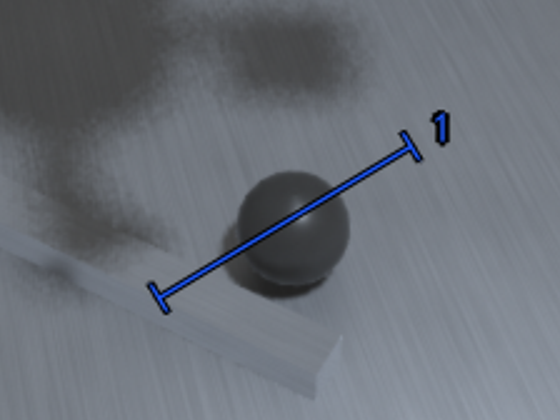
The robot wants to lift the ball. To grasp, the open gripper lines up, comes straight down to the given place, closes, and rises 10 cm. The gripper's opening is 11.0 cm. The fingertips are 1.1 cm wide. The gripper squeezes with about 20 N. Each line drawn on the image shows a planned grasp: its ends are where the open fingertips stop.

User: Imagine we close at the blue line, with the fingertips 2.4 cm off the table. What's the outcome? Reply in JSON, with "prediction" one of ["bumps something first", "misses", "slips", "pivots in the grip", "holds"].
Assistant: {"prediction": "holds"}
